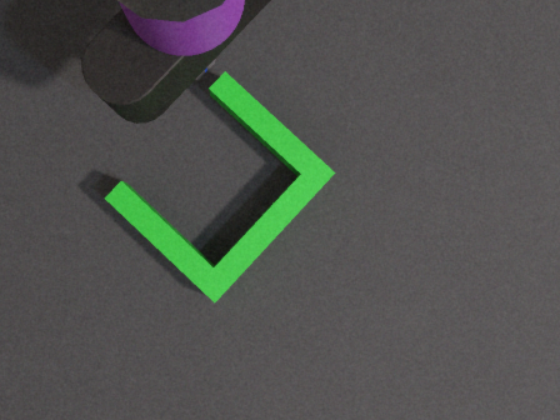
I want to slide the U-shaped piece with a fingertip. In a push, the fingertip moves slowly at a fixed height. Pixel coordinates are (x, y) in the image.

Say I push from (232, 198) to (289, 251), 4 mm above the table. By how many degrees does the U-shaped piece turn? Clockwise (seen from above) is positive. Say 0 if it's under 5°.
0
